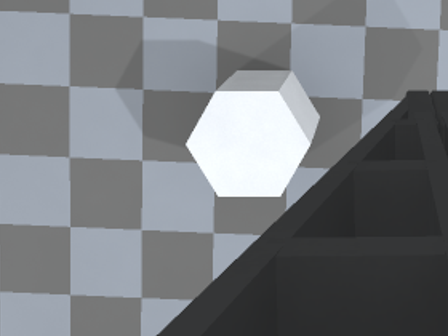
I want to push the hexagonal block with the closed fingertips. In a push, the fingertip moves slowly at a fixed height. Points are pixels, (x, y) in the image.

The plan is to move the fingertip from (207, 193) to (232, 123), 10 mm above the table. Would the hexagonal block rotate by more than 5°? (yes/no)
yes

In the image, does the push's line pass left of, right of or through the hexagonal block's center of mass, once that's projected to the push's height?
Left of it

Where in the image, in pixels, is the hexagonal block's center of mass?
(257, 129)
